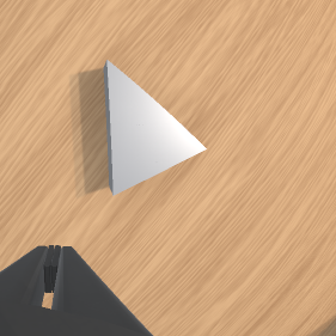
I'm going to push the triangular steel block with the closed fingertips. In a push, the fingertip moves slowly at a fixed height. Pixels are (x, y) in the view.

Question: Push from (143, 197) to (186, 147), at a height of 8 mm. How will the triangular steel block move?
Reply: It slides, and turns counterclockwise by about 15° (seen from above).
